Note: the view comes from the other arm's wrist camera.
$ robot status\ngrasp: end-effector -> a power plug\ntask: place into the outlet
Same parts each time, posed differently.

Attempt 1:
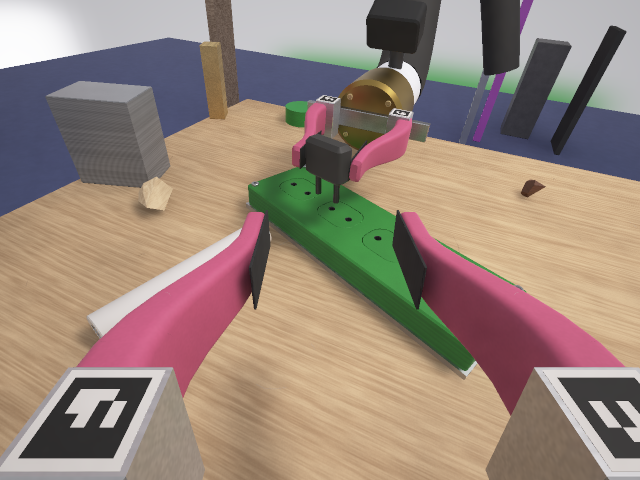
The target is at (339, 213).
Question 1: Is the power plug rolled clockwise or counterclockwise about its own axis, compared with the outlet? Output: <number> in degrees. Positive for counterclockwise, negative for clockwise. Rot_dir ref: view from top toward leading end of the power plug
-0.6
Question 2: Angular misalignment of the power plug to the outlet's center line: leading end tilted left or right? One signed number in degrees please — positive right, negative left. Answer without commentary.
+3.6
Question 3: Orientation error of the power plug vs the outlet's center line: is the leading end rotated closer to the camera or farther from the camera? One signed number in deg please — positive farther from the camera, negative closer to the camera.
-3.8
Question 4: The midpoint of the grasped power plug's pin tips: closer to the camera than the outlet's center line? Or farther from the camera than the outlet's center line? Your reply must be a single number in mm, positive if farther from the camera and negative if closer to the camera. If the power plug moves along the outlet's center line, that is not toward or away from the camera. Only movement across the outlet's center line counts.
-13.4
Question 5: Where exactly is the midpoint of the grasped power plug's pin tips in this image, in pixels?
(326, 197)

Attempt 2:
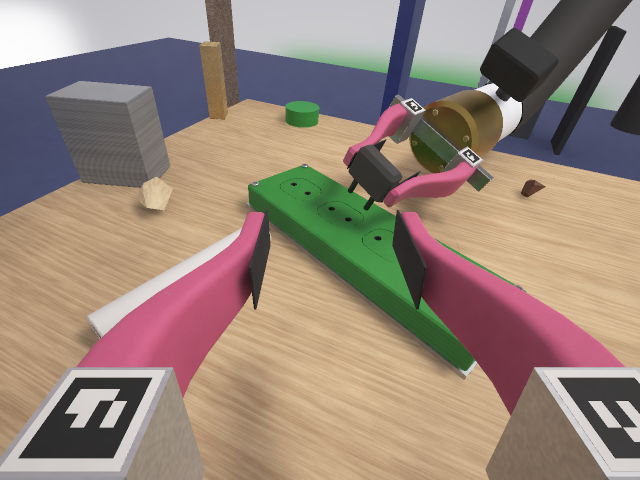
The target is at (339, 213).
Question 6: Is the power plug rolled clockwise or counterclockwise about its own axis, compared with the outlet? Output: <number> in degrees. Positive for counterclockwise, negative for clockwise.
+0.7
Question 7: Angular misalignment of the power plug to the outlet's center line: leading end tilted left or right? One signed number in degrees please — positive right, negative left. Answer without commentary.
-16.5
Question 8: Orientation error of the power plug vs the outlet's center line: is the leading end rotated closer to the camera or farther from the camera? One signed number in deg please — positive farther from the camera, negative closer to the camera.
+13.5
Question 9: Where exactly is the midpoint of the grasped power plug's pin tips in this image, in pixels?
(357, 200)

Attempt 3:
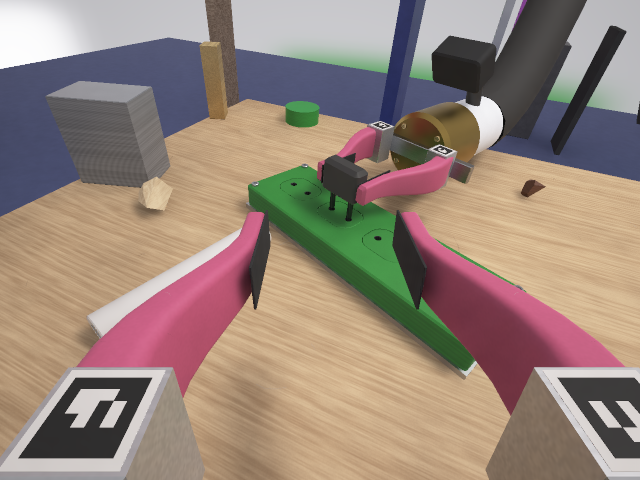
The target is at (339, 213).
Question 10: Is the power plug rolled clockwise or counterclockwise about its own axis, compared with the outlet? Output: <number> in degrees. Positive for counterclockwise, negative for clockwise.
0.0
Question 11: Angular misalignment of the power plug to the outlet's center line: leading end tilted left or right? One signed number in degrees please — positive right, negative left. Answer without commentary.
0.0
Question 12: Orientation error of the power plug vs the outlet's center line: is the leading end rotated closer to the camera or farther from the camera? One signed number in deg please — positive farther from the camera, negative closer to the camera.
0.0
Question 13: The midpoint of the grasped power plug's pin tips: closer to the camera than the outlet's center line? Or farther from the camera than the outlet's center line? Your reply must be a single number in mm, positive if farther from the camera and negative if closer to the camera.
0.0
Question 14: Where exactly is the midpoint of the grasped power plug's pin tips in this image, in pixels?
(340, 212)

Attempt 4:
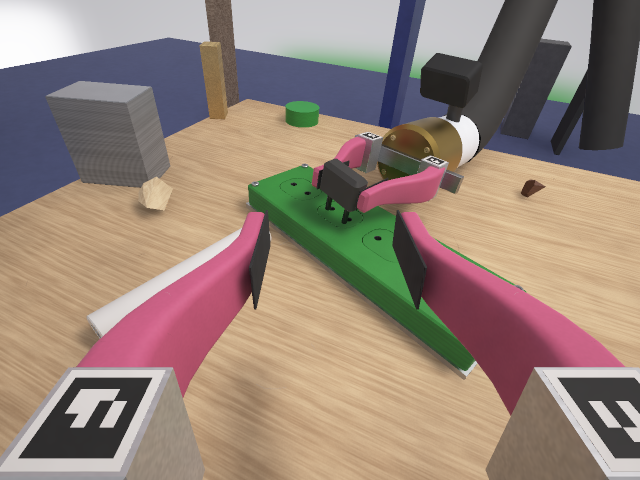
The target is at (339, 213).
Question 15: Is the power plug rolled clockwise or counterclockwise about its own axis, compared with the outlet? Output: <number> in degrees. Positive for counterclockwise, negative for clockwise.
-0.5
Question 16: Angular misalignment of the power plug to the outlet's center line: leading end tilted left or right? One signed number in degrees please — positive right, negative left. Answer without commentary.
-5.1
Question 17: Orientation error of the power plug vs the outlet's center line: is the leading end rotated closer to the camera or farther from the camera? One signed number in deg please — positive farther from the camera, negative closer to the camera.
+5.2
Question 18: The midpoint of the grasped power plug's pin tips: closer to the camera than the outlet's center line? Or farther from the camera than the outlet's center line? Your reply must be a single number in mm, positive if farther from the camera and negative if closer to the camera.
-6.1
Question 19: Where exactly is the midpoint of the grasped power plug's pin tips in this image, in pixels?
(335, 215)

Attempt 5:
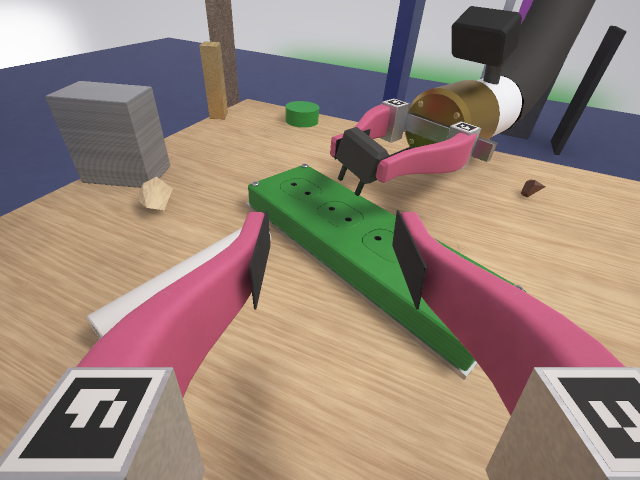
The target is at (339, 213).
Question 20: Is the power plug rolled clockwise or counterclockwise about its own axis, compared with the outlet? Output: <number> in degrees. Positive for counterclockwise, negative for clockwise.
+1.4
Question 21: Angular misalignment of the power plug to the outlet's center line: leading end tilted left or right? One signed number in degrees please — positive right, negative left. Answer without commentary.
-11.7
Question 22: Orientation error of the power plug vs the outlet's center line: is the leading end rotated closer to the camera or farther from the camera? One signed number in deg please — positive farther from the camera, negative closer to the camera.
+8.6
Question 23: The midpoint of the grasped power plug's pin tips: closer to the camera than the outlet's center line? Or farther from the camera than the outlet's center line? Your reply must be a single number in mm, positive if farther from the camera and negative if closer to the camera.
+4.8
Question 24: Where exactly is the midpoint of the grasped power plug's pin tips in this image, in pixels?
(348, 186)

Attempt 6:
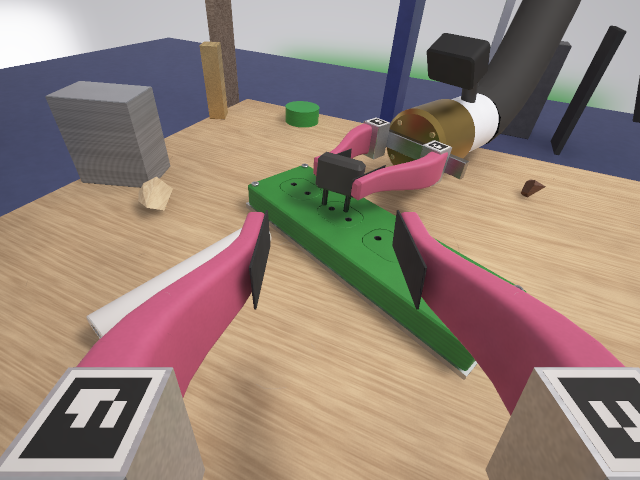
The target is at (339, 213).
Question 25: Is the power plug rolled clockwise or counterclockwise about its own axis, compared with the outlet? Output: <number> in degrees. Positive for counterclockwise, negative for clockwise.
+23.7
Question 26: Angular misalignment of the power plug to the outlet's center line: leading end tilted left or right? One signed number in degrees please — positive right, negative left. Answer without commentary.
-2.2
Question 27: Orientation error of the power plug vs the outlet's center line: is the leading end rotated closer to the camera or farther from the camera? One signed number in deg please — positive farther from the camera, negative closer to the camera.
-1.8
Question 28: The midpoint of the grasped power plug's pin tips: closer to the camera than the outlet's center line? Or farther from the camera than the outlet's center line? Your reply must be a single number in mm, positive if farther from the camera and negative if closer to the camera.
+4.0
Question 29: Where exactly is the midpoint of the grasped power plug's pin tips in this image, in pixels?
(334, 207)

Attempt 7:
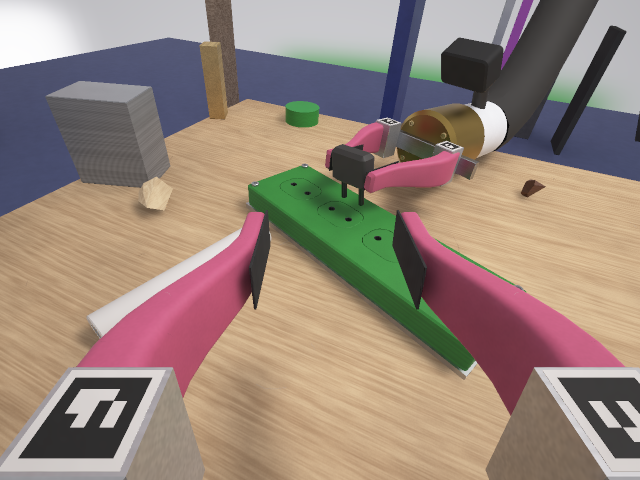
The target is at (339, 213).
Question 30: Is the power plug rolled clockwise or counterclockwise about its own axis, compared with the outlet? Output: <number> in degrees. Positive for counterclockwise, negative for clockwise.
-1.5
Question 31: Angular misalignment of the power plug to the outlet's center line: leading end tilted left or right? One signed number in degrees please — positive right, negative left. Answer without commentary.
+7.4
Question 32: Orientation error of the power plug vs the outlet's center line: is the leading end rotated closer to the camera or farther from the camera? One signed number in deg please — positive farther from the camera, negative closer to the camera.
-2.9
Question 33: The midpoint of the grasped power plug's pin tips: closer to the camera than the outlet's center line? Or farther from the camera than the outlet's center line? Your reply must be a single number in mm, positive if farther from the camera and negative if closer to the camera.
+10.8
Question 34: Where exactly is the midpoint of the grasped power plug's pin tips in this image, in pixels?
(352, 200)

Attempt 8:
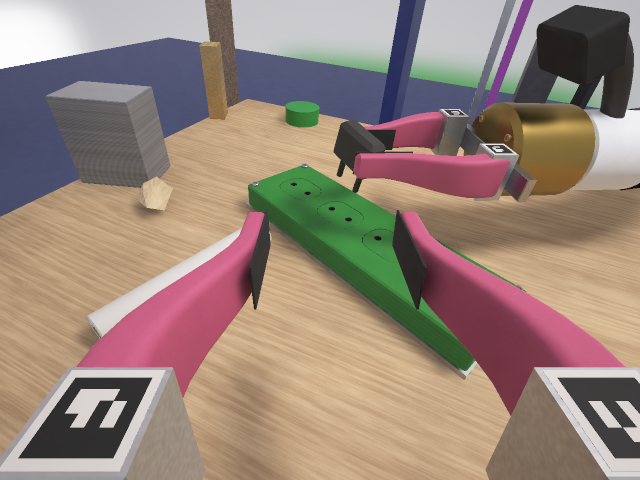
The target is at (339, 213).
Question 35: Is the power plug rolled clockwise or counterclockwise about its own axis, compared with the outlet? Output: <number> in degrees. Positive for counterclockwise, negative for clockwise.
-5.6
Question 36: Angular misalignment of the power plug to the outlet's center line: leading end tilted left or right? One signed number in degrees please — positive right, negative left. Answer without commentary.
-8.8
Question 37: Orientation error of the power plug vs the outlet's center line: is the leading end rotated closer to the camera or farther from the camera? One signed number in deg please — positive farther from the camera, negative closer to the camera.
+8.7
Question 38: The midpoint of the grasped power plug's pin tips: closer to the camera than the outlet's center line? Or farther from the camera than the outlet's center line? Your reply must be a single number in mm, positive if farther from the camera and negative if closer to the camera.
-4.2
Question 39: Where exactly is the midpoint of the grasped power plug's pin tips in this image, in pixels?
(346, 183)
